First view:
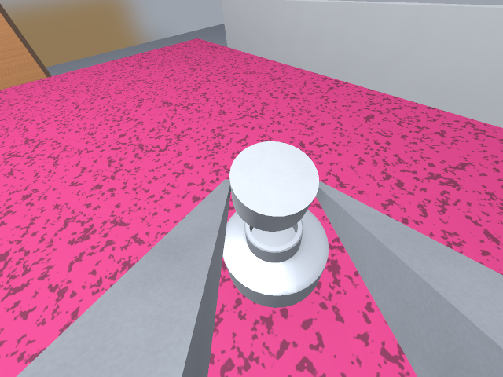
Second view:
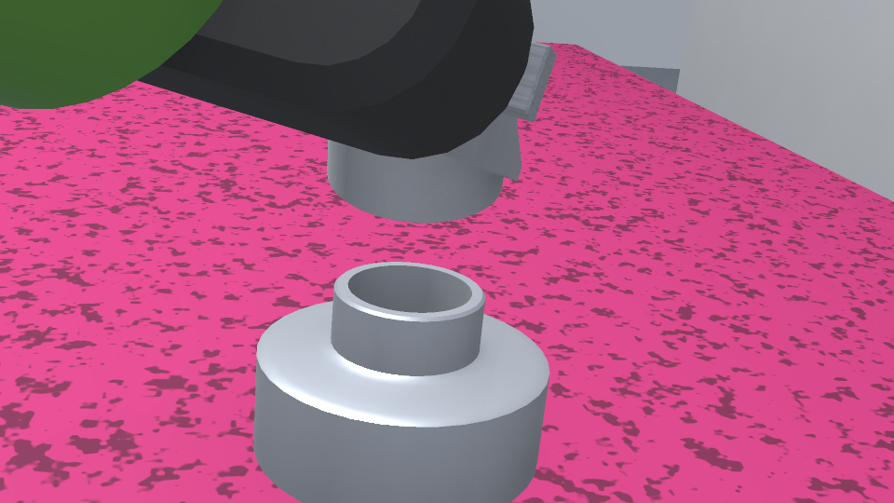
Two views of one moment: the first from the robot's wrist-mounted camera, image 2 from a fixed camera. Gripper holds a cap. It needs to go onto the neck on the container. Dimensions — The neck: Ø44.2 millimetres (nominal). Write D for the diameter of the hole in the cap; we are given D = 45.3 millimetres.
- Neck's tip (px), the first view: (273, 224)
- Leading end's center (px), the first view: (269, 194)
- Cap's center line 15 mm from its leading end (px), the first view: (272, 182)
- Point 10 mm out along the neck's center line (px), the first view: (273, 216)
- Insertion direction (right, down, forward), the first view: [0.09, 0.69, 0.71]
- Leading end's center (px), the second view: (415, 176)
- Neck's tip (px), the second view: (410, 287)
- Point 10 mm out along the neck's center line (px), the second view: (413, 255)
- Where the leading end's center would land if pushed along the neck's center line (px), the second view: (406, 284)
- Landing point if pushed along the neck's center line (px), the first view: (270, 222)
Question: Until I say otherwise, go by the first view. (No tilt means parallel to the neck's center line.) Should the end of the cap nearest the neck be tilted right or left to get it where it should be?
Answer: right
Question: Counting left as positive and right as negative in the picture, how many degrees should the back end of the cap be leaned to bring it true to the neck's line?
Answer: 6°
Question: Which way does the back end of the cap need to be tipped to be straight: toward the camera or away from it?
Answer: The back end needs to be tipped away from the camera.
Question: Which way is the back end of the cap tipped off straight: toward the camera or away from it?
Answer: The back end is tipped toward the camera.
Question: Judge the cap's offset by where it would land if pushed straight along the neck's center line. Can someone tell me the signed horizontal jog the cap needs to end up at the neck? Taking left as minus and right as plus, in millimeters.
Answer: +2.2 mm
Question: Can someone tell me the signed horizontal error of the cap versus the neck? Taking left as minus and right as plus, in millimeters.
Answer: -2.2 mm
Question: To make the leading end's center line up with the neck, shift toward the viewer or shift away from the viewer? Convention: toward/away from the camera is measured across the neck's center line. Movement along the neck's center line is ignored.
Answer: Toward
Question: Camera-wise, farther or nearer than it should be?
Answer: Farther
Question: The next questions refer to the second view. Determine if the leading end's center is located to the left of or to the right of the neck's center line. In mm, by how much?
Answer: Left, 1.3 mm
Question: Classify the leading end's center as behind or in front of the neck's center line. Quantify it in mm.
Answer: Behind, 2.3 mm
